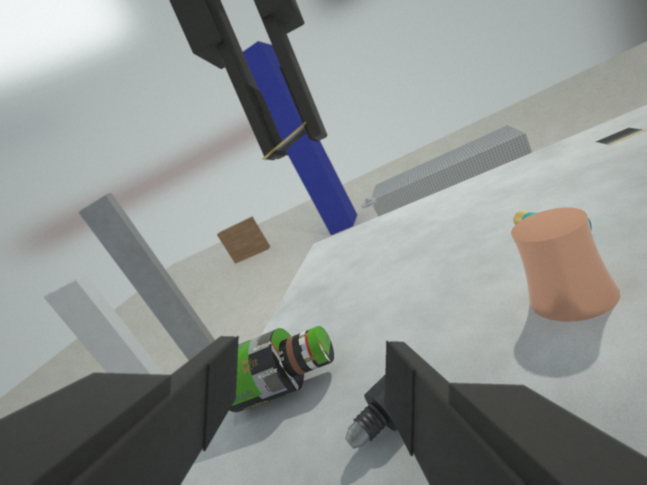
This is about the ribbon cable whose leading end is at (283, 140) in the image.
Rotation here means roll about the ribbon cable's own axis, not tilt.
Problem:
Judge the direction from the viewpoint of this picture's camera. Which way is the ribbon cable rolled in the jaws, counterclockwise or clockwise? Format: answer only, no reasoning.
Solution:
counterclockwise

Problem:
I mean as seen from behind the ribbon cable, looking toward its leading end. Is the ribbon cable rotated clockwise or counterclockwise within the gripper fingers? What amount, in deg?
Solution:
clockwise, 15 degrees

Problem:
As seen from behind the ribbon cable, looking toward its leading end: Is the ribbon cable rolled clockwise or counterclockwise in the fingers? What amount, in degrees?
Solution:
clockwise, 15 degrees

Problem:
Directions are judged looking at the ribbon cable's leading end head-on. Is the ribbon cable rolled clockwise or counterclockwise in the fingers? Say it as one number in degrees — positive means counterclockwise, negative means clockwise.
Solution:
15
